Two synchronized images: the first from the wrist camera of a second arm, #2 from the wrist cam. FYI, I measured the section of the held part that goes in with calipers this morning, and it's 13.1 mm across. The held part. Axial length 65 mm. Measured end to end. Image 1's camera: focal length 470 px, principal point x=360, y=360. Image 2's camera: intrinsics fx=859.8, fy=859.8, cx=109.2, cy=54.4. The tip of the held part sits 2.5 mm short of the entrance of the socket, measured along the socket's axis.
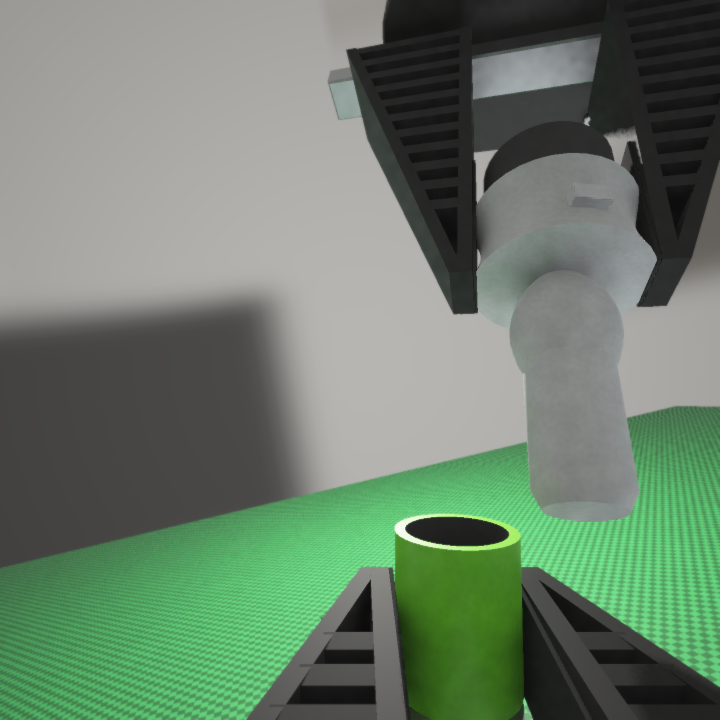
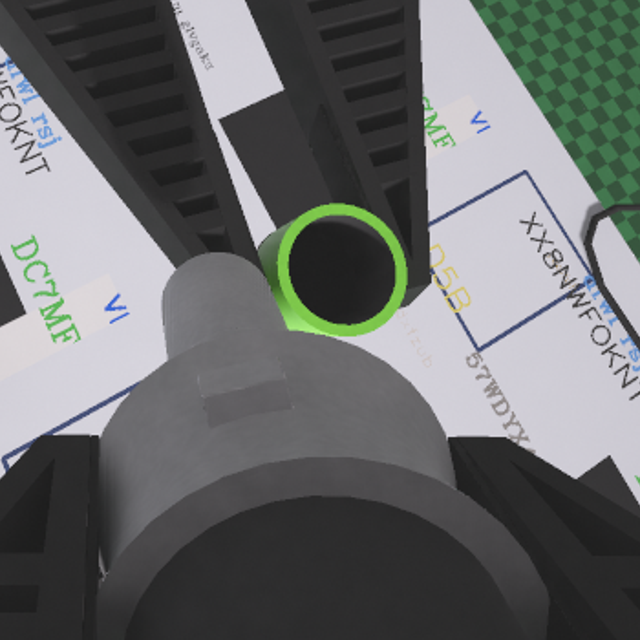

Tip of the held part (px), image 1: x=585, y=512
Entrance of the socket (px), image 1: x=455, y=529
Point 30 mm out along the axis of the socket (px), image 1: x=452, y=303
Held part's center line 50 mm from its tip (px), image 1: x=552, y=231
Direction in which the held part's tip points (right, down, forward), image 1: [-0.12, 0.86, -0.49]
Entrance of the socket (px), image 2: x=342, y=268
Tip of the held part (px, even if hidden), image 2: x=214, y=295
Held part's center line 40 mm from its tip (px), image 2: x=278, y=529
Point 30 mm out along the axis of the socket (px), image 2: x=427, y=246
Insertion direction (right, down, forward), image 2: [0.00, 0.30, 0.95]
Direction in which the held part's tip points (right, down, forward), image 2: [0.00, -0.16, 0.99]
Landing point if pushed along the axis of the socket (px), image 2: x=211, y=296
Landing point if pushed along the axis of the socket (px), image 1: x=585, y=531
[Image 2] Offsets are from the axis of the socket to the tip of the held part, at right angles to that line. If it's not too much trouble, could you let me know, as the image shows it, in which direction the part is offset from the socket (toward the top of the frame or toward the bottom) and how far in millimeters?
Toward the bottom of the frame, 3.3 mm
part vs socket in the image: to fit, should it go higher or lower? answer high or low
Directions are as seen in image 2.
high
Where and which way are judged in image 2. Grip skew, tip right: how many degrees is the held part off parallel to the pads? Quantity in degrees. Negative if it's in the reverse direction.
0.0
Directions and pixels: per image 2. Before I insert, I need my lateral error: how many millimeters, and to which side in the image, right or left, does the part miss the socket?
16.3 mm, left
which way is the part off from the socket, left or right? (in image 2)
left
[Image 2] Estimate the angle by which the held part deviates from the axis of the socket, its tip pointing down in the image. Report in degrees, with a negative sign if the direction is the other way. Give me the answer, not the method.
-26.7
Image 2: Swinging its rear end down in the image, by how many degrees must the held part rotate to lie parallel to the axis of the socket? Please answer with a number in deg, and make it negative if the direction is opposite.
-26.7
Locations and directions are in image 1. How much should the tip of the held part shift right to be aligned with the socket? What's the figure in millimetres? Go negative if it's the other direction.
-16.0
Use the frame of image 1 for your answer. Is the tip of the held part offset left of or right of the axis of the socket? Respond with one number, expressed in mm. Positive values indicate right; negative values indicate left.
16.0
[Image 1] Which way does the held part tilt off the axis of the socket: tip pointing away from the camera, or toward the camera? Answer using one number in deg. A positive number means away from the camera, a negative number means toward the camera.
-26.7
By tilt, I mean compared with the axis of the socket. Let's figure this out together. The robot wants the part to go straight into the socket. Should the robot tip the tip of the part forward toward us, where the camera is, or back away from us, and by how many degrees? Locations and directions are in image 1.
Back away from us, 26.7 degrees.
